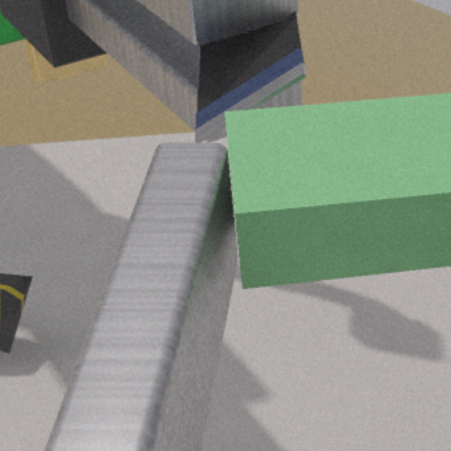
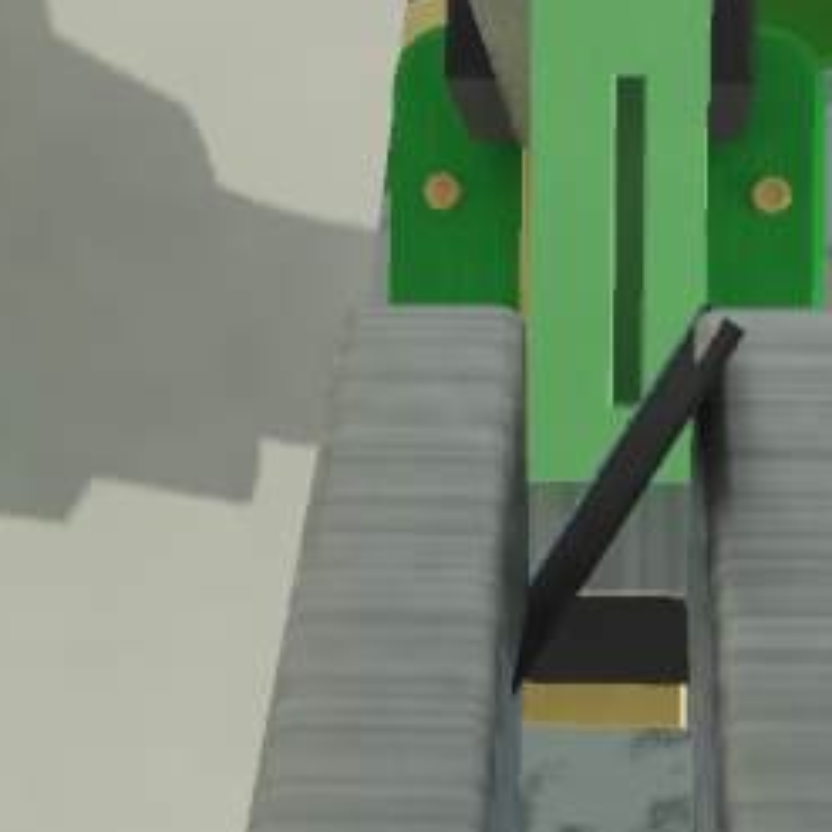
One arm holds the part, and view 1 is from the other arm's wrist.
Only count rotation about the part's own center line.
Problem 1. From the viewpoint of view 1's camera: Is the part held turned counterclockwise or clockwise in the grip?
counterclockwise
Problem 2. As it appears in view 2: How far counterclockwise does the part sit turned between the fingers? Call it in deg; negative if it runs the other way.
-32
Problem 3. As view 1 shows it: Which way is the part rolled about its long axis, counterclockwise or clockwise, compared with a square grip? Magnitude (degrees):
counterclockwise, 32°
